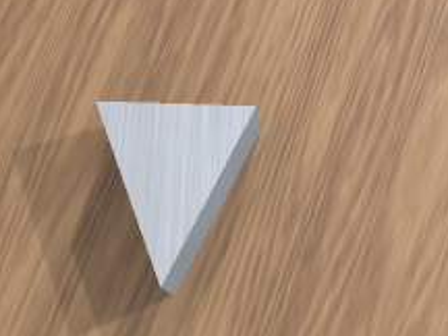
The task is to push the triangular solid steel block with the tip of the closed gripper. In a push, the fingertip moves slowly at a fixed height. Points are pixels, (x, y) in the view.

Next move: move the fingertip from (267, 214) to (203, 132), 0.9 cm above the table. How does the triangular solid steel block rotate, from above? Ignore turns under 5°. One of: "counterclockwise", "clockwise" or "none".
counterclockwise
